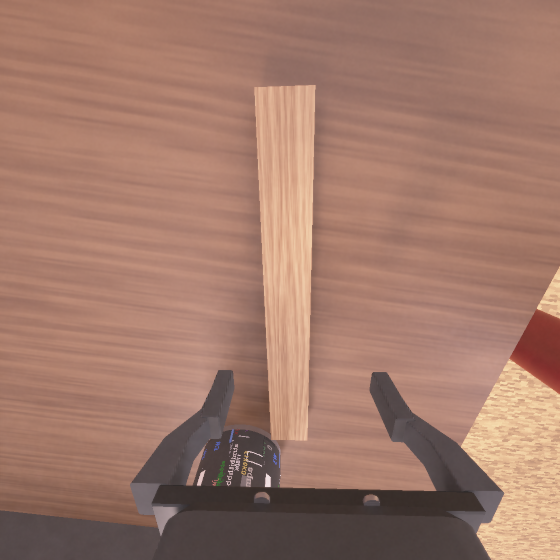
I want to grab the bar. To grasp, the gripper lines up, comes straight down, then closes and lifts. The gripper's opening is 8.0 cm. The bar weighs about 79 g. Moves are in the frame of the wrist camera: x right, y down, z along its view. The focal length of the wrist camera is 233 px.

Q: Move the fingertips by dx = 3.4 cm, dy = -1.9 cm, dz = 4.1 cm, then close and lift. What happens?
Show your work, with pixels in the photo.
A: Open fingertips: (288, 332) and (393, 333)
Their height above the table: 0.4 cm
Way in: a finger hits the bar at (276, 334).
Answer: A finger hits the bar on the way in.

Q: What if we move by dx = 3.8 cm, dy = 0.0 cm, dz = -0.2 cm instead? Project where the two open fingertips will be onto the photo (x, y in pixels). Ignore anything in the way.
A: (298, 381) and (437, 383)

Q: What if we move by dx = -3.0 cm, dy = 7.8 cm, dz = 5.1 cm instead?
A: (210, 448) and (308, 450)

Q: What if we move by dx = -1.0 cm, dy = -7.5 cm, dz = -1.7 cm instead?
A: (207, 248) and (362, 248)

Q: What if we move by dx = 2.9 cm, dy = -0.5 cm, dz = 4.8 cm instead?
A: (282, 347) and (383, 348)

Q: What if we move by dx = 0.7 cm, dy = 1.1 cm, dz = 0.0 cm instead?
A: (246, 398) and (382, 400)

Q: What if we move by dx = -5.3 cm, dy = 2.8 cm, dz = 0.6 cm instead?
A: (149, 421) and (278, 423)
